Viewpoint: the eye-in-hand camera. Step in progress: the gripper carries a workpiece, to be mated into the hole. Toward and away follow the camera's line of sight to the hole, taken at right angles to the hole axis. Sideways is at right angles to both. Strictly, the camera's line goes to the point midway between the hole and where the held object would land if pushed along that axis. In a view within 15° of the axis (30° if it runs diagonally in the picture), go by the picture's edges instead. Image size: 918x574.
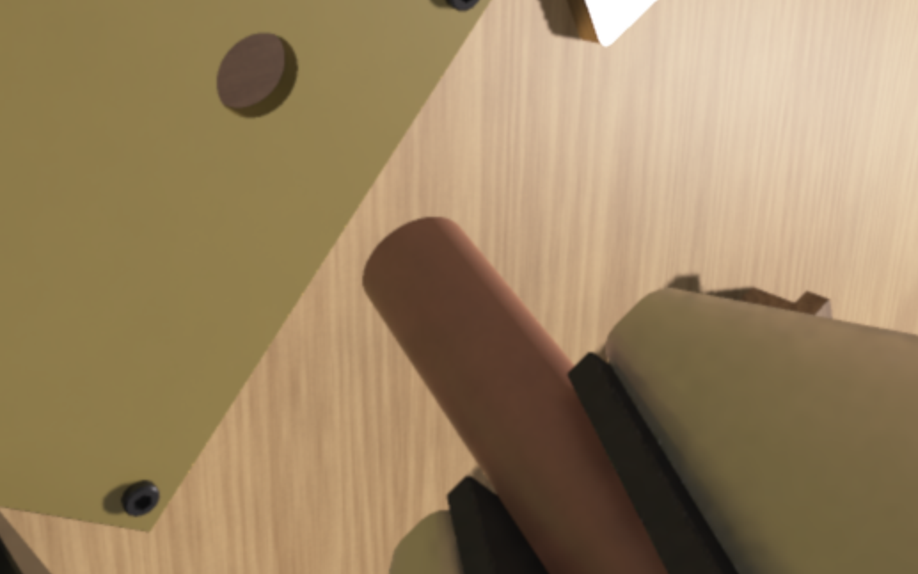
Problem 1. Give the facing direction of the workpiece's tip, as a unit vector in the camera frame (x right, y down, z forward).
[-0.37, -0.55, 0.75]
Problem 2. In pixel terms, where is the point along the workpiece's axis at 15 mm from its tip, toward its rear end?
[507, 389]
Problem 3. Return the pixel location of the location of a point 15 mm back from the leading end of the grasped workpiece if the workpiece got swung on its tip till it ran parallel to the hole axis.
[528, 362]
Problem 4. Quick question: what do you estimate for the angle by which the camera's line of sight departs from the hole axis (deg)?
33.8
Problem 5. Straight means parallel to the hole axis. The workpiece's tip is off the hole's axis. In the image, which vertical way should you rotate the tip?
Down
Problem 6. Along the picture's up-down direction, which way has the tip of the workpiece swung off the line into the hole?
Upward
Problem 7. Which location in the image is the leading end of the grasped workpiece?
[415, 263]
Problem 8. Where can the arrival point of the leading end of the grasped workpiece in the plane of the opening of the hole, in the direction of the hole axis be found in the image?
[237, 107]
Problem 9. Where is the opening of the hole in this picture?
[257, 76]
